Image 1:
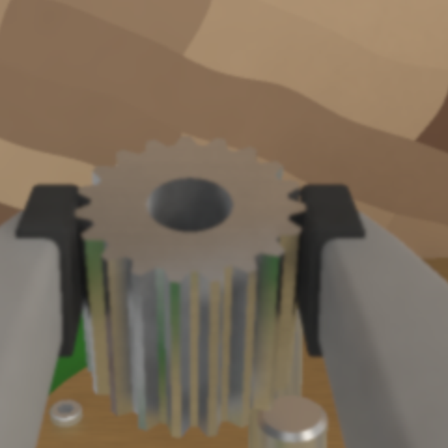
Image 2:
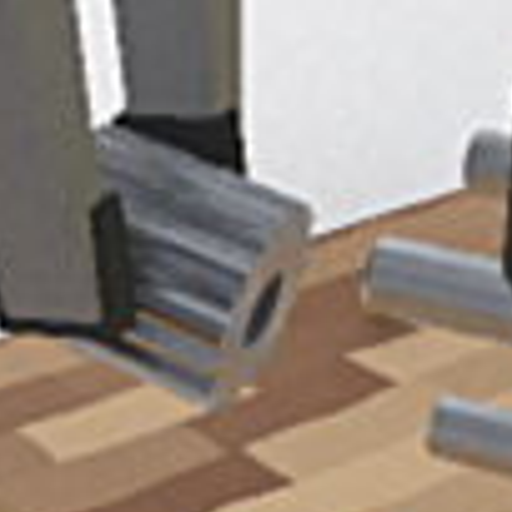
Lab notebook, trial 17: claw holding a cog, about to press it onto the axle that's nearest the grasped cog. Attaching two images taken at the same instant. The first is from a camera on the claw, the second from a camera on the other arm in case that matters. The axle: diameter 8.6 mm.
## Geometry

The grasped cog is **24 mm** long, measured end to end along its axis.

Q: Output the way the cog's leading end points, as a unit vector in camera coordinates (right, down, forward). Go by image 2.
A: [0.85, 0.38, -0.36]
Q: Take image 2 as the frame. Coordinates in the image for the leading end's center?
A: x=263, y=309
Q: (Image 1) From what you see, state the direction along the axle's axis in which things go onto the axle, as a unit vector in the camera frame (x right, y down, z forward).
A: [0.04, 0.84, 0.55]
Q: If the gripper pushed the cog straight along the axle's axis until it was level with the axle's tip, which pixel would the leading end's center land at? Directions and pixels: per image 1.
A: x=192, y=409
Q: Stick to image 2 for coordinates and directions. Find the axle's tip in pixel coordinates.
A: x=372, y=272
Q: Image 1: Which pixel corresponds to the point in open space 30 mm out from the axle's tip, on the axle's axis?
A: x=294, y=199
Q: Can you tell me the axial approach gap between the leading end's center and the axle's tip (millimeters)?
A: 7.8 mm
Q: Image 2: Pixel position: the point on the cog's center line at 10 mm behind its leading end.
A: x=180, y=273
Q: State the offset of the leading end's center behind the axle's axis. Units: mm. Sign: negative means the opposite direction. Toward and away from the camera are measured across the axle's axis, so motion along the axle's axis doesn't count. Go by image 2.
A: -10.3
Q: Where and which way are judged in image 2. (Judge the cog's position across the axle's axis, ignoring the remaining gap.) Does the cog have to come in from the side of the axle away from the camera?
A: No
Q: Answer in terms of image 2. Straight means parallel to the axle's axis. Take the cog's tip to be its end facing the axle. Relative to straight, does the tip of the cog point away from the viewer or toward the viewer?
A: away
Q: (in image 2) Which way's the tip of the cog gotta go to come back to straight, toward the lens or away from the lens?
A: Toward
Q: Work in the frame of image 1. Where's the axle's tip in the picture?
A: x=292, y=414
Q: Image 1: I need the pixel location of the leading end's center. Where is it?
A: x=190, y=358
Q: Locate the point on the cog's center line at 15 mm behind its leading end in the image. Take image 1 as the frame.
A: x=190, y=265
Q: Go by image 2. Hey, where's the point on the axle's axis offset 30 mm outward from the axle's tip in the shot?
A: x=122, y=213
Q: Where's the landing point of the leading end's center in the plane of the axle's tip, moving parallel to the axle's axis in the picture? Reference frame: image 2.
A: x=333, y=326
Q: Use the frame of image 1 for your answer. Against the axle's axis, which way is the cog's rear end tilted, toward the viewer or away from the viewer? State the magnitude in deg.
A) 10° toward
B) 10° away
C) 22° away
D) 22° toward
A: A
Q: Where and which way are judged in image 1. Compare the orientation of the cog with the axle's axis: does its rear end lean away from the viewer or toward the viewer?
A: toward
